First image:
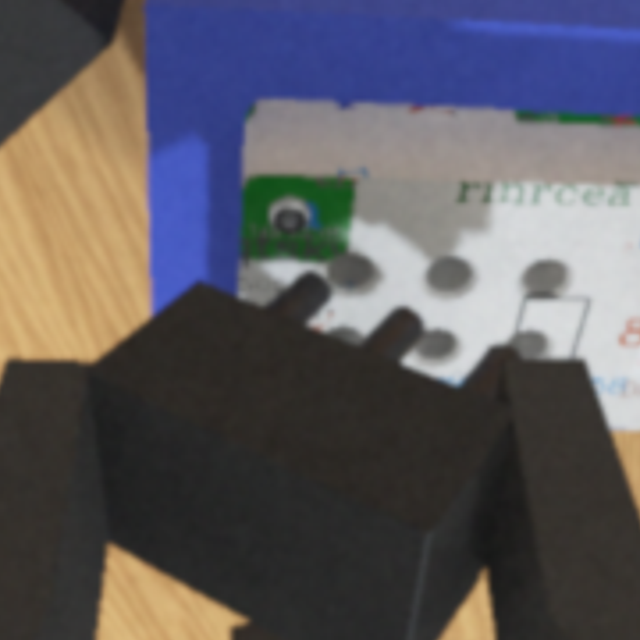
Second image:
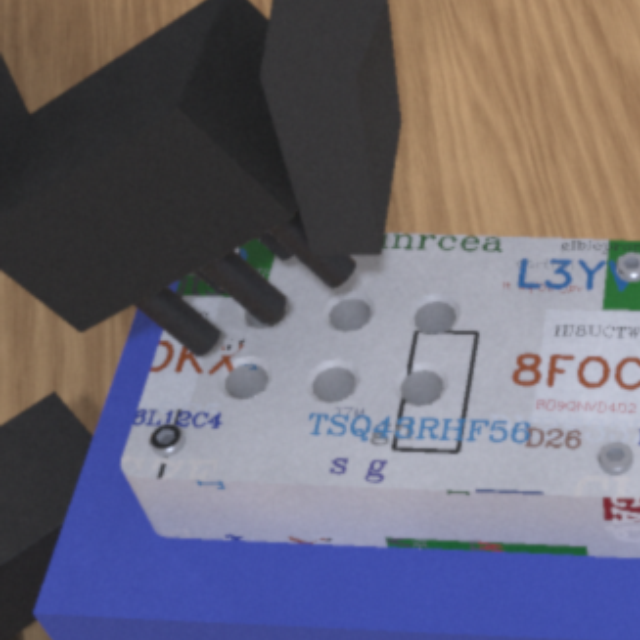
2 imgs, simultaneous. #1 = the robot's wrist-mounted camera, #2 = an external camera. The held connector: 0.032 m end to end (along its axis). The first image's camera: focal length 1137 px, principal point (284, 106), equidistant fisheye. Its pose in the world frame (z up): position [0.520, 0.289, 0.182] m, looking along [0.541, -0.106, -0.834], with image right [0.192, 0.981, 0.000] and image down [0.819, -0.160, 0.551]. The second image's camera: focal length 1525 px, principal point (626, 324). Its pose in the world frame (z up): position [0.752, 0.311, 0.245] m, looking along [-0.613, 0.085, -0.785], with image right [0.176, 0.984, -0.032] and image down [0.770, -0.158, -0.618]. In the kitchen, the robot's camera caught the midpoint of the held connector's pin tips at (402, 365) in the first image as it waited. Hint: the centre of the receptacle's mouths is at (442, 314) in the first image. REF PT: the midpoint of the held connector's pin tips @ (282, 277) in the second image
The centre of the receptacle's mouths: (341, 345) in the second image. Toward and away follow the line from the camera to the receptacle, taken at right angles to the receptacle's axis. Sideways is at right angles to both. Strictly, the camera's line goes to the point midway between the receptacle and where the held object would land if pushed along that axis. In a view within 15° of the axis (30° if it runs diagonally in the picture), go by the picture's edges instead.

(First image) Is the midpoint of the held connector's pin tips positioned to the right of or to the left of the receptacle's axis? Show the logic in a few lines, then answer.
Leading end at (402, 365), receptacle at (442, 314)
Gap along the axis ≈ 11.2 mm
Pushed straight in, it lands at (394, 298)
Its miss has a component of 45.1 px left
Scale that way ≈ 8.14 px/mm
Offset = 45.1 / 8.14 = 5.5 mm
Final answer: left
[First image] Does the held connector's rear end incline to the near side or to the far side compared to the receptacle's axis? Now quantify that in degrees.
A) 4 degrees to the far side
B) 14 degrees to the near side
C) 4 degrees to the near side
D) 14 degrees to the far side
B
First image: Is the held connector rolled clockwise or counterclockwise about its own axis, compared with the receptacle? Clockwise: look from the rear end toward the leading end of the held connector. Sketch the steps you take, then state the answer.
Across its leading end, its midline runs from (301, 324) to (510, 407)
Matched to the receptacle, that would run from (301, 319) to (509, 412)
So it's rolled about 3° counterclockwise
Final answer: counterclockwise
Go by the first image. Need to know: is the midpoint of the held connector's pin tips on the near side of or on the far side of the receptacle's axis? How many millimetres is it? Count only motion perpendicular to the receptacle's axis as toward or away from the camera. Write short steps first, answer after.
The first image: leading end at (402, 365), receptacle at (442, 314)
The second image: leading end at (282, 277), receptacle at (341, 345)
Let g be the gap along the axis, d the offset away from the first image's camera, and s the offset to the right in the first image
s ≈ -5.5 mm
In the first image it looks 5.1 mm out along the axis: 0.7 g + 0.71 d + 0.02 s = 5.1
In the second image it looks 10.7 mm out along the axis: 0.63 g - 0.76 d - 0.14 s = 10.7
Solving: g = 11.2 mm, d = -3.7 mm
Final answer: 3.7 mm to the near side
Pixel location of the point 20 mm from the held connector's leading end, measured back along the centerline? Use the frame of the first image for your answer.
(310, 467)
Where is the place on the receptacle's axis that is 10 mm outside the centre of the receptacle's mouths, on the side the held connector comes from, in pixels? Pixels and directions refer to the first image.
(451, 372)
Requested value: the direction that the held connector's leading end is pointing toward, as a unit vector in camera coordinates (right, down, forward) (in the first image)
[0.54, -0.36, 0.76]
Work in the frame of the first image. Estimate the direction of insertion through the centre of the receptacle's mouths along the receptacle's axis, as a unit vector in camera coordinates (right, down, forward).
[0.00, -0.55, 0.83]
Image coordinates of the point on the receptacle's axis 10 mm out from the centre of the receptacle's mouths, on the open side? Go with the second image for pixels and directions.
(327, 299)
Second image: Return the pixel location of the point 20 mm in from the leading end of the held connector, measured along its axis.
(172, 177)
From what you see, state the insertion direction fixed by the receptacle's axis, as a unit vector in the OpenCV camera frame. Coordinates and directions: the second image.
[0.03, 0.62, 0.79]
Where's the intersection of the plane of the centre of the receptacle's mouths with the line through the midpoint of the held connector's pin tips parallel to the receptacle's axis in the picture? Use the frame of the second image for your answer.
(299, 330)
